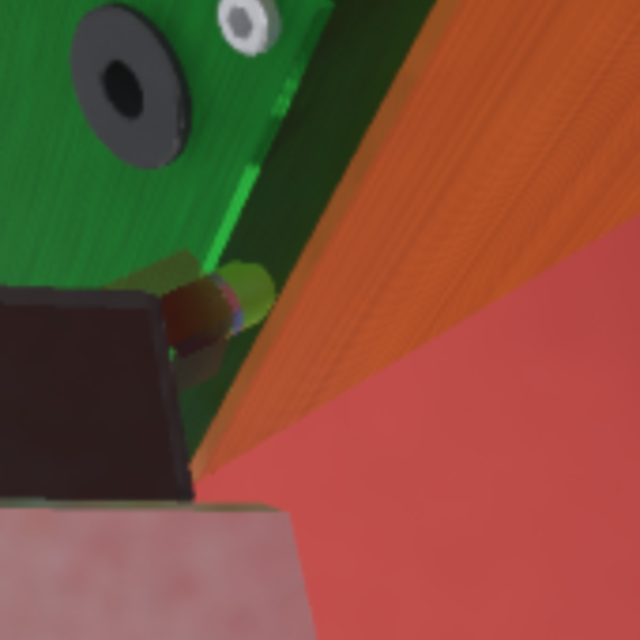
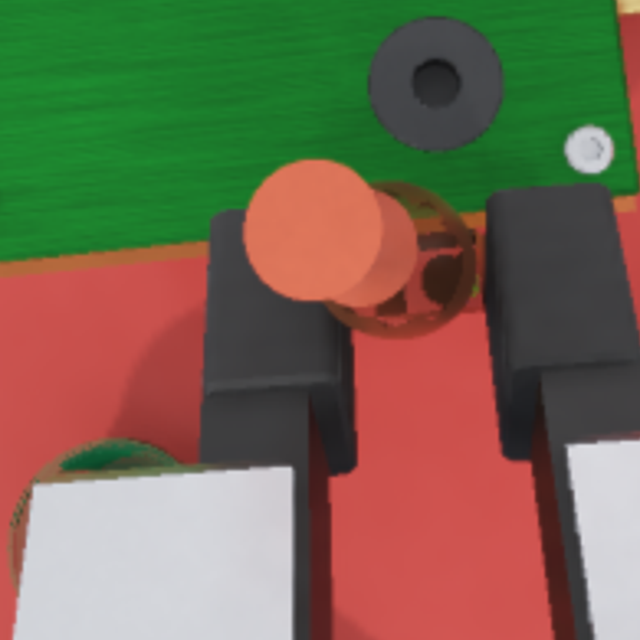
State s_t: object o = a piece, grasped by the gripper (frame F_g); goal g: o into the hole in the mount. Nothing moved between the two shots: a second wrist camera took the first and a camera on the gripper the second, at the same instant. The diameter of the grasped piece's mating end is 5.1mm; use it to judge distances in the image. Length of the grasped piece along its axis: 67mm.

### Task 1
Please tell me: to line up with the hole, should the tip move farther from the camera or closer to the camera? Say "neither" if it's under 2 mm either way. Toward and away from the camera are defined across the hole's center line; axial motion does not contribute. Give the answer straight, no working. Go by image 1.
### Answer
farther

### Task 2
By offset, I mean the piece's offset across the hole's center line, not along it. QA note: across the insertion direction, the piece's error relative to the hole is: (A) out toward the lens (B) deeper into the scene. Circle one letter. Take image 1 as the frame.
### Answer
A

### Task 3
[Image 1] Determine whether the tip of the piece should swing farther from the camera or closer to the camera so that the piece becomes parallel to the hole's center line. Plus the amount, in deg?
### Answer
farther, 10°

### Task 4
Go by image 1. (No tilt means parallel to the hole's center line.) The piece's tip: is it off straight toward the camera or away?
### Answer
Toward, by 10°.
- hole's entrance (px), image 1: [121, 90]
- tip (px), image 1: [262, 283]
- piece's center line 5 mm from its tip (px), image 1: [210, 308]
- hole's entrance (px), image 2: [436, 82]
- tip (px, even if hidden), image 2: [456, 283]
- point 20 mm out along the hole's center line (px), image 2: [440, 56]
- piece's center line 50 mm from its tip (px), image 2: [370, 251]
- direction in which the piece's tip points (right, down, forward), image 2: [0.16, 0.22, 0.96]
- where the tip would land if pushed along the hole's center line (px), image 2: [455, 282]
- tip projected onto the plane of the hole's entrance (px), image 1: [288, 269]
